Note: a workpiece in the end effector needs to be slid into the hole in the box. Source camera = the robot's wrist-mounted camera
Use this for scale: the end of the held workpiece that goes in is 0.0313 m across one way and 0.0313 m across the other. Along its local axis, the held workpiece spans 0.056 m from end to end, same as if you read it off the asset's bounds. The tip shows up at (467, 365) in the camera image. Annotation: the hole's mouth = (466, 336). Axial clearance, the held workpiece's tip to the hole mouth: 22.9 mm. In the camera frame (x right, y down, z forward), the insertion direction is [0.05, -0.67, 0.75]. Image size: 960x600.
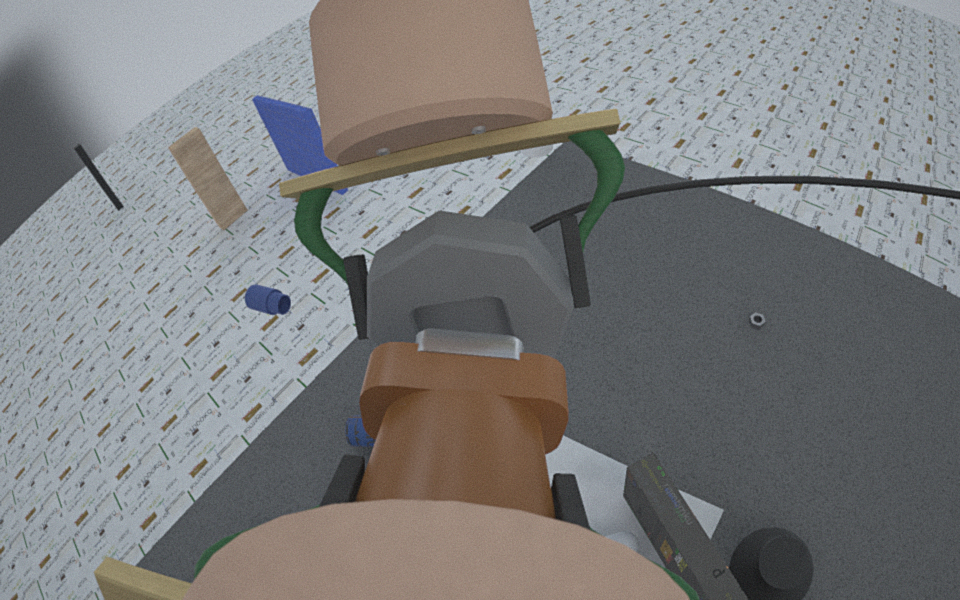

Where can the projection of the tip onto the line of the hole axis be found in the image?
(461, 387)
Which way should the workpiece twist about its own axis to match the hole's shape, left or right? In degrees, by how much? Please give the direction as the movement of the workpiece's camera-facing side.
left, 18 degrees
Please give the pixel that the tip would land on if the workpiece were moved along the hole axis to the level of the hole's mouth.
(472, 315)
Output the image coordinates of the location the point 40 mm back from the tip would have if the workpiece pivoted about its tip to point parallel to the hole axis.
(458, 479)
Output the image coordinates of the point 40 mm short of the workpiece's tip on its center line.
(458, 479)
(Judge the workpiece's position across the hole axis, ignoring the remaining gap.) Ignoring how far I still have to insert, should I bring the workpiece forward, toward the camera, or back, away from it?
I should bring it back.
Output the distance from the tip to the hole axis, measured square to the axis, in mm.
10.9 mm
